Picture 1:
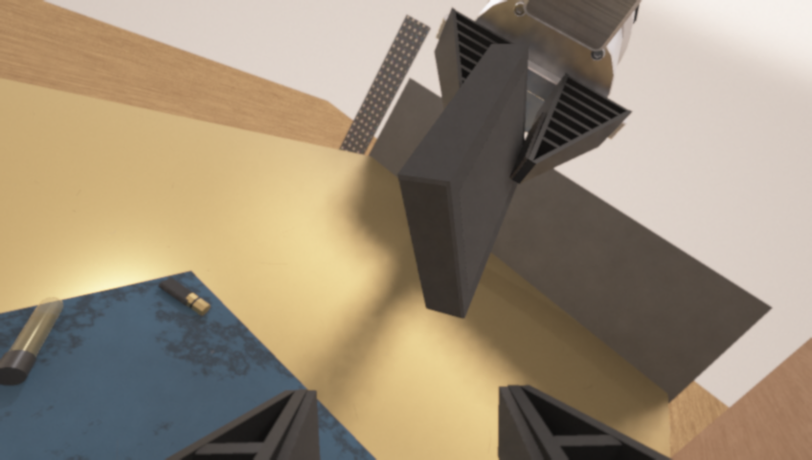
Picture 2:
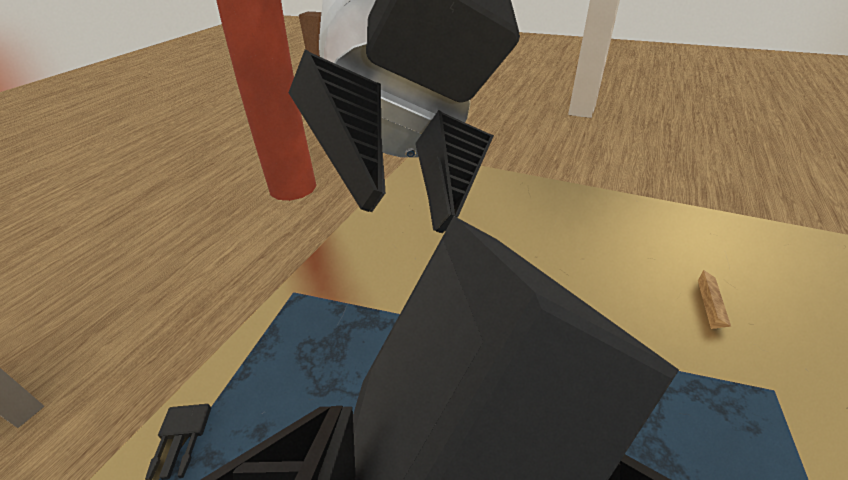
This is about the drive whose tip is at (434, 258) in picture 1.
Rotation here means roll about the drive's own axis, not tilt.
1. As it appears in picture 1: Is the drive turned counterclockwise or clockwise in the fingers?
Counterclockwise
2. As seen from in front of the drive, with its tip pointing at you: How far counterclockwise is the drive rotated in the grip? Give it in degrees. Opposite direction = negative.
29
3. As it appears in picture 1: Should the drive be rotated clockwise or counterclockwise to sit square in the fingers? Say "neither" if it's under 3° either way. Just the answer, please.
Clockwise
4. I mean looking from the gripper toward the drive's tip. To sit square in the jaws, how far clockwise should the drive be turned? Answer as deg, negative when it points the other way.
-29
